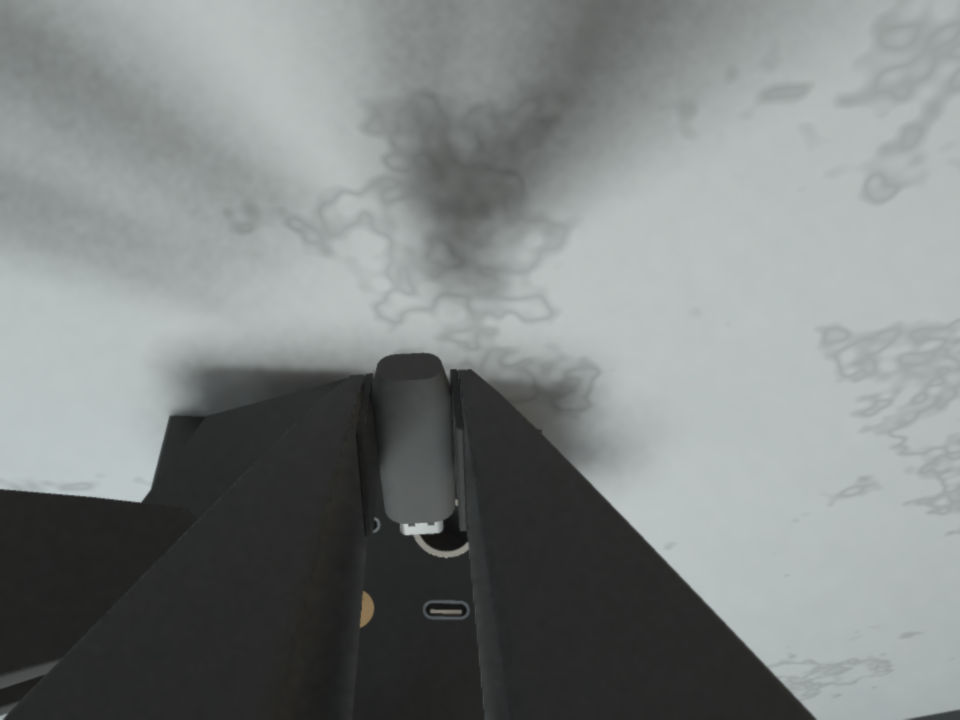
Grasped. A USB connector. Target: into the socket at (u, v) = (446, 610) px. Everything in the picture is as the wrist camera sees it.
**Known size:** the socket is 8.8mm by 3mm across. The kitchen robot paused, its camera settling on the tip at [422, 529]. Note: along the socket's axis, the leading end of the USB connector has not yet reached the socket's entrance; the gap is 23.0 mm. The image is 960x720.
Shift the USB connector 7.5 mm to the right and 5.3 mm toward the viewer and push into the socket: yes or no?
No. Swing the USB connector's rear end 7.3° to the right and 6.7° toward the viewer, pivoting on its tip. Then make that move, and slide it straight in.

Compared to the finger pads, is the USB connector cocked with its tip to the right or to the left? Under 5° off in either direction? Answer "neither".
neither
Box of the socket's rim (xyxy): [425, 603, 466, 616]
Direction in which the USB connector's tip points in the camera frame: [0.00, 0.74, 0.67]
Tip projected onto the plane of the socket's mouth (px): [415, 581]
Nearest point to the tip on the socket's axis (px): [456, 560]
